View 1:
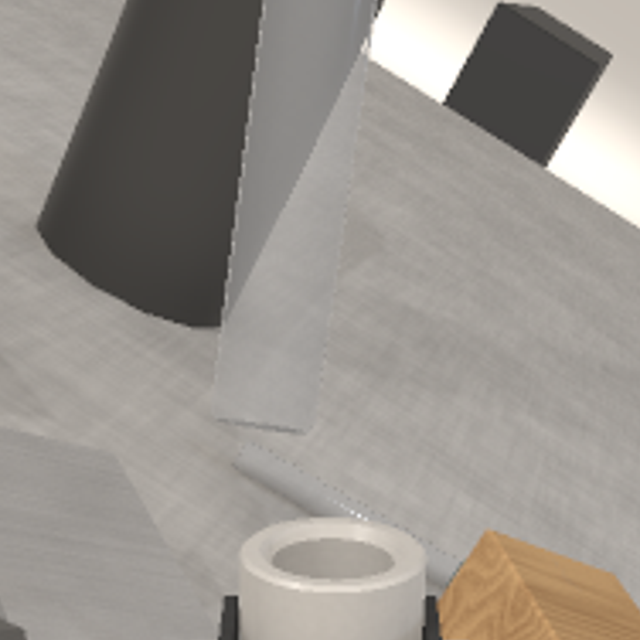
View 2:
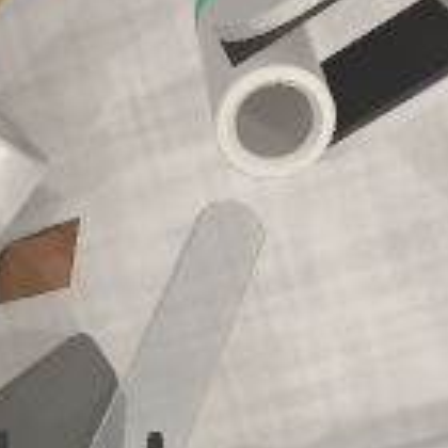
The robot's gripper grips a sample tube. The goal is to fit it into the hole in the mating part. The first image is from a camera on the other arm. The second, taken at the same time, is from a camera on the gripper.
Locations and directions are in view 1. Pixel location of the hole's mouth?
(333, 549)

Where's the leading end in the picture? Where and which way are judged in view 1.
(261, 426)

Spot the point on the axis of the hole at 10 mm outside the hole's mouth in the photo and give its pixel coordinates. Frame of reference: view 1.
(335, 437)

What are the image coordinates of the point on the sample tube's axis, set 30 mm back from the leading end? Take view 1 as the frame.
(310, 75)

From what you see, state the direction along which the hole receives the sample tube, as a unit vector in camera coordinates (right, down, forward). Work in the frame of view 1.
[-0.02, 0.89, 0.45]

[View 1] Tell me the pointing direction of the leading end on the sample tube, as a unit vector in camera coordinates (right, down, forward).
[-0.15, 0.97, 0.22]

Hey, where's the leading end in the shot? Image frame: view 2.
(230, 229)

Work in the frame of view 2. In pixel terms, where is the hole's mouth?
(274, 125)

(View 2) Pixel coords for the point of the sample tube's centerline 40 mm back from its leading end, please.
(158, 401)

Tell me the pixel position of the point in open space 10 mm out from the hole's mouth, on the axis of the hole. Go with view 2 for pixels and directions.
(283, 158)

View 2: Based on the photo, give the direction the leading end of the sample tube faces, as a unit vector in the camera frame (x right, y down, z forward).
[0.29, -0.62, 0.73]

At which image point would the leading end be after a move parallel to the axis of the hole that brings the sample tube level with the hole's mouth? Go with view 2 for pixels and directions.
(225, 204)

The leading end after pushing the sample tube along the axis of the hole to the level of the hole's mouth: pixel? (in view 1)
(262, 502)

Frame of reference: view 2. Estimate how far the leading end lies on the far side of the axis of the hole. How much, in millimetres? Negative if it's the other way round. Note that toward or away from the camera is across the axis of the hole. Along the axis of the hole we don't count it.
+9.5

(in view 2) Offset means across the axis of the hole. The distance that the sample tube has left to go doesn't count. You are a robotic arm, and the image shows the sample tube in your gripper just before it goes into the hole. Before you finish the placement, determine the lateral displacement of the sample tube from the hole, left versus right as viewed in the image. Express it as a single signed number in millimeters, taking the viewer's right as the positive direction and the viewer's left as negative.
-8.6 mm
